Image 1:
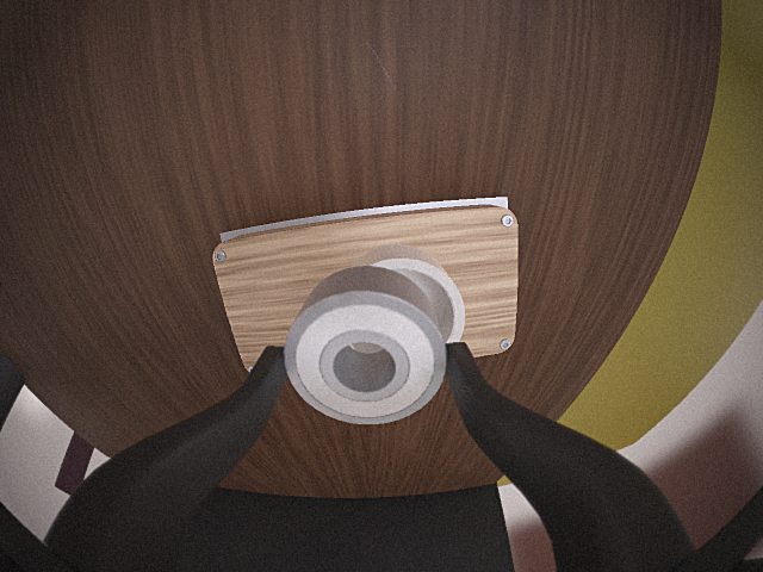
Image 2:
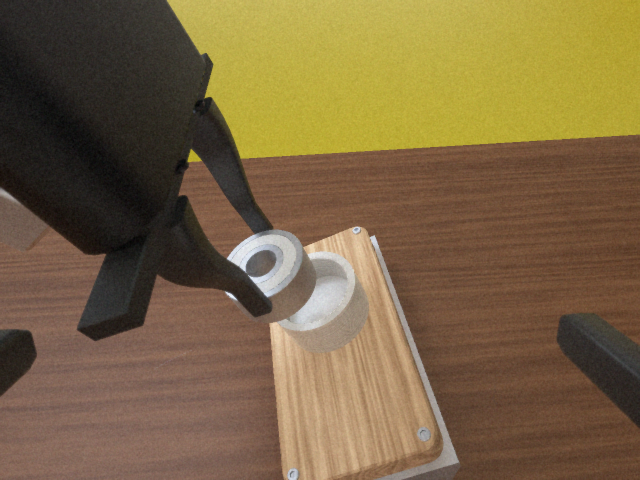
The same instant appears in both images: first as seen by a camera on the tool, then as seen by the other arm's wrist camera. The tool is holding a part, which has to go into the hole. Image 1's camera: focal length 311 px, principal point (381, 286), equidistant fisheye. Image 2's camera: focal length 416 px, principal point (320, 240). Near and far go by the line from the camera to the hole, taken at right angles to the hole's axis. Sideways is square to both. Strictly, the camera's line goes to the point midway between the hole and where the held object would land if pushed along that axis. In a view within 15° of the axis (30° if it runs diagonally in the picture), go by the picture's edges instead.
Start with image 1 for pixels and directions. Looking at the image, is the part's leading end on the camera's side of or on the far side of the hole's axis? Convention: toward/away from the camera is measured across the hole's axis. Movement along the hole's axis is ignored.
Camera's side
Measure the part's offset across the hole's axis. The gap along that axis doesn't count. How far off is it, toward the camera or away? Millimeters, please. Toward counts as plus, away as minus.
+8.1 mm
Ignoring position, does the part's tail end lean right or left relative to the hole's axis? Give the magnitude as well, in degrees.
Left, 1°
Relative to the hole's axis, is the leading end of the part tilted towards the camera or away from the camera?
Towards
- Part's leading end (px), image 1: (367, 331)
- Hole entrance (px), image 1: (400, 323)
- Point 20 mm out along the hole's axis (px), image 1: (404, 354)
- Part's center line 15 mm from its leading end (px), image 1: (364, 364)
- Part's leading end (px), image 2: (277, 285)
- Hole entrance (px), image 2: (310, 288)
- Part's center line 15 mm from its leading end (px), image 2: (262, 265)
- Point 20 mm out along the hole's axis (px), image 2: (293, 264)
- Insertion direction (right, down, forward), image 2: [0.37, 0.63, 0.69]
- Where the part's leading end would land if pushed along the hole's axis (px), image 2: (296, 309)
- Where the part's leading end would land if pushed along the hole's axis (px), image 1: (369, 302)
